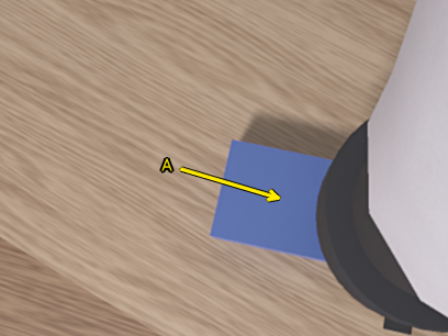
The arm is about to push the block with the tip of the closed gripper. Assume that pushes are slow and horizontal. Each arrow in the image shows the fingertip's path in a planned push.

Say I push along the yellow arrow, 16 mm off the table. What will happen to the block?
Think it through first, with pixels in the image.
The push goes from (181, 169) to (278, 197).
In the image, it goes mostly right.
The center of mass is at (284, 202).
The push's line passes through the center of mass.
Pushing right, through the center of mass, slides it with almost no turn.
Answer: It slides along with almost no turn.
